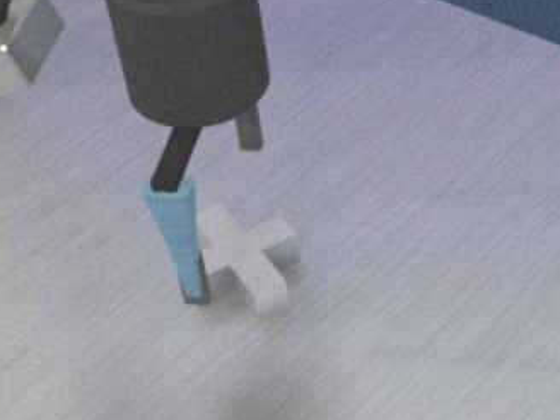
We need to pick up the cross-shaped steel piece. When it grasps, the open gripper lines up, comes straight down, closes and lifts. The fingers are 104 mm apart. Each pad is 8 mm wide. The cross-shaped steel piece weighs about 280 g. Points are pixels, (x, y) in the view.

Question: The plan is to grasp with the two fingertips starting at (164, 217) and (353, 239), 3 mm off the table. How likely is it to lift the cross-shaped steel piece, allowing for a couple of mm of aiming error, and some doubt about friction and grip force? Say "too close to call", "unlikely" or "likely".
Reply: unlikely
